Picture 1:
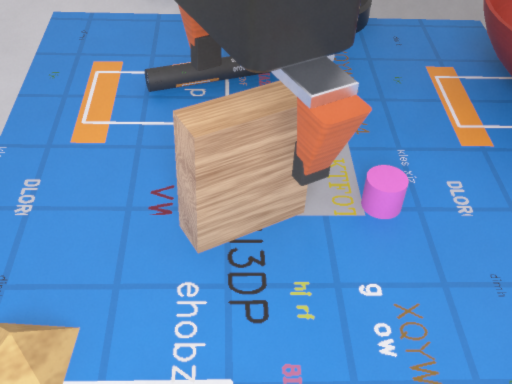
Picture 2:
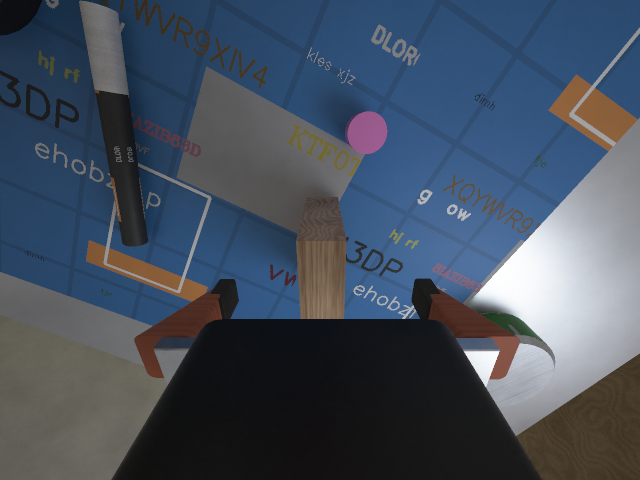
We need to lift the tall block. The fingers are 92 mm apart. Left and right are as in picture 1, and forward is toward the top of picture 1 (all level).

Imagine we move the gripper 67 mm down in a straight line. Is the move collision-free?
No
